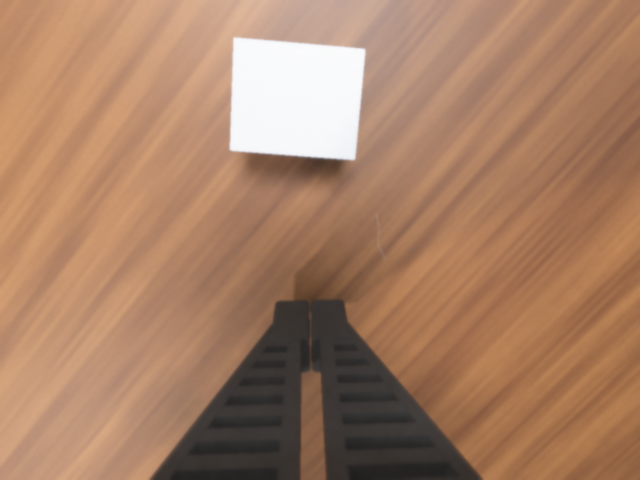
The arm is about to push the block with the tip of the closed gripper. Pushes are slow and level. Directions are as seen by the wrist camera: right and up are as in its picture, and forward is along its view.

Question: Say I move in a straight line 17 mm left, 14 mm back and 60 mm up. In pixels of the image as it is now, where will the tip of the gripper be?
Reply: [247, 110]

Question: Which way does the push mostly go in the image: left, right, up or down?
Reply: up

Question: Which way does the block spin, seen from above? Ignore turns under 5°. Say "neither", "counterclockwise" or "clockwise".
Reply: clockwise
